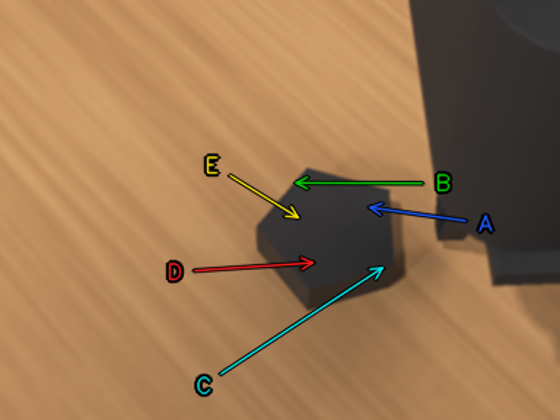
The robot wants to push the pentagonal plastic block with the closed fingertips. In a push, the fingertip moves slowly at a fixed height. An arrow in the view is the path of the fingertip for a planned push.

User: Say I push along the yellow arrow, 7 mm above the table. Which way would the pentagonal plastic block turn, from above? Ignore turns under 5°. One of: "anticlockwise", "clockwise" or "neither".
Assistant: neither
